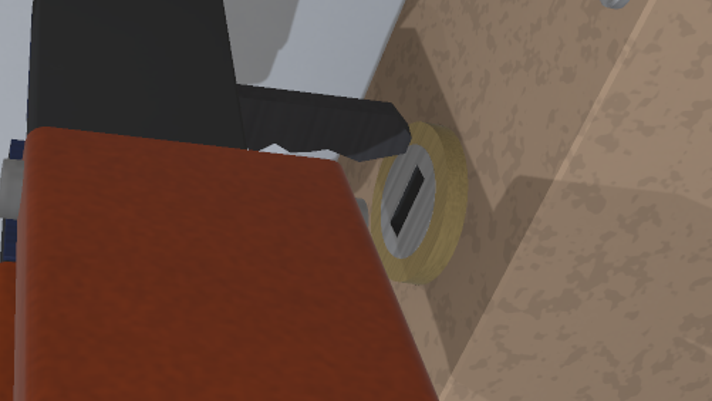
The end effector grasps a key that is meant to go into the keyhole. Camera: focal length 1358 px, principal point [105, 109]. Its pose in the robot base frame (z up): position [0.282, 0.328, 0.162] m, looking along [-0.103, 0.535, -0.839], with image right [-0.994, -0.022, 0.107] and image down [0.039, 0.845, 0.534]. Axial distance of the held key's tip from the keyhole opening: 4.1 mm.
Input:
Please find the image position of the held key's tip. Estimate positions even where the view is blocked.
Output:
[406, 138]

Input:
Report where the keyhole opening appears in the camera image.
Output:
[407, 201]

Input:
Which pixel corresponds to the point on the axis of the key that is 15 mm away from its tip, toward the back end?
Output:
[287, 124]

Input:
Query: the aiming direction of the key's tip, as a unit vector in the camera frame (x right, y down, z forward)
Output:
[0.99, 0.12, 0.11]

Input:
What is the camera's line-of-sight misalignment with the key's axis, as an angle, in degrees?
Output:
71 deg

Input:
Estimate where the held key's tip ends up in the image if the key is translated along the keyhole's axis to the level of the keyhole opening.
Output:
[437, 144]

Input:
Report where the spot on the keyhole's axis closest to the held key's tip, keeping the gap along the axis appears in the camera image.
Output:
[377, 196]

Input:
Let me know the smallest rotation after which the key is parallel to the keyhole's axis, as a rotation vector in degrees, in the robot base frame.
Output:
[-1, -4, -6]

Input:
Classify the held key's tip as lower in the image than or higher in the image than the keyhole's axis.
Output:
higher

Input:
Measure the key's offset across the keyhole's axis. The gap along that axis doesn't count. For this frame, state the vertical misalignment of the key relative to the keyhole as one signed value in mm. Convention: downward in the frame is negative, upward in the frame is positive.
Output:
+8 mm

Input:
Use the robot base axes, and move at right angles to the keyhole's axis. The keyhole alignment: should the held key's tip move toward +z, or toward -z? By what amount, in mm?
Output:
-z, 1 mm

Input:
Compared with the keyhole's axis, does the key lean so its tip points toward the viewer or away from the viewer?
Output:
toward

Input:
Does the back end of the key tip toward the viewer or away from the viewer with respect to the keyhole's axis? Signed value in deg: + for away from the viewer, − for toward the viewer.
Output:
7

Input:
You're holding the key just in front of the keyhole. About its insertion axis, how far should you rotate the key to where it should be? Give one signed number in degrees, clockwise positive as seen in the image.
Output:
-9°

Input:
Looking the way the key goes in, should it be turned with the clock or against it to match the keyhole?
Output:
Against it

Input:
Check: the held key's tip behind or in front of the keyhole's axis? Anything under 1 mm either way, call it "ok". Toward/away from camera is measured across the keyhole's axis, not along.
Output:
in front

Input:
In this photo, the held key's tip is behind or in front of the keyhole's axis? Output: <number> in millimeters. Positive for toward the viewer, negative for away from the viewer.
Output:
5

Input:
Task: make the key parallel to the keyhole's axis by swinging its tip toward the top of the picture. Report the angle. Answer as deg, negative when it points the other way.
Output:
-3

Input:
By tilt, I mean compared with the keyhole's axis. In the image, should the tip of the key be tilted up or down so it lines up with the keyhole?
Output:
down

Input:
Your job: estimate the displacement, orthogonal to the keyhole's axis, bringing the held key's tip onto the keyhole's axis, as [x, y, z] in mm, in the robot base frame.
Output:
[2.2, 9.1, -0.7]

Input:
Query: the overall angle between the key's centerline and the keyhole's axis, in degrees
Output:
7 deg
